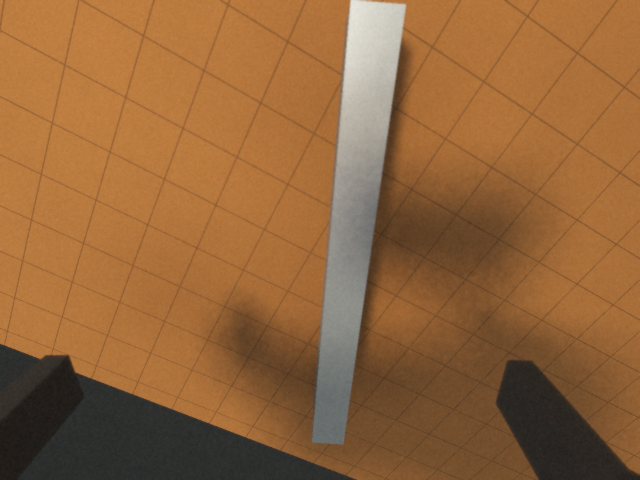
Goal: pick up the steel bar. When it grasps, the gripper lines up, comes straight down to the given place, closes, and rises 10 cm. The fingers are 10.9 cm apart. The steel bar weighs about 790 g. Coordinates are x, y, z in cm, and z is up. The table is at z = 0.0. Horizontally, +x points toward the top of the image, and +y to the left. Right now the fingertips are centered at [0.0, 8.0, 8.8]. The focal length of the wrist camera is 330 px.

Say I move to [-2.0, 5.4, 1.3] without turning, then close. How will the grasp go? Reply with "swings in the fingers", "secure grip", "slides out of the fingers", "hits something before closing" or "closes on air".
secure grip

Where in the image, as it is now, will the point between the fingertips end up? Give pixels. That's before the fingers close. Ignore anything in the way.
[356, 291]

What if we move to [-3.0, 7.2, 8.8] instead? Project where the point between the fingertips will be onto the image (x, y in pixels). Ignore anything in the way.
[316, 457]

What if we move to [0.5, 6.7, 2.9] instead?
[332, 259]

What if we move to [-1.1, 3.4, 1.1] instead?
[400, 273]

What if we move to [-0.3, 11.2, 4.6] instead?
[215, 297]

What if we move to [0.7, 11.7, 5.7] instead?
[185, 290]

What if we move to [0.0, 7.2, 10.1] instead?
[312, 425]
